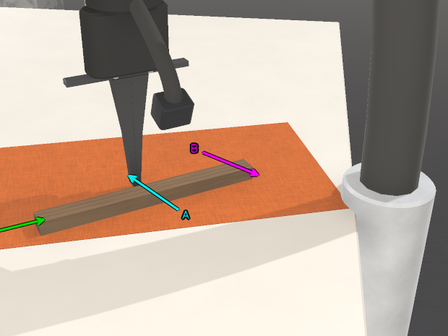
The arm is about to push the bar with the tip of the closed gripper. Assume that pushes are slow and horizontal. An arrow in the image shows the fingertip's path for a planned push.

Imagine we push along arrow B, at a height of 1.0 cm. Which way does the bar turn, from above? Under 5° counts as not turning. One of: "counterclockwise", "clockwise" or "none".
clockwise
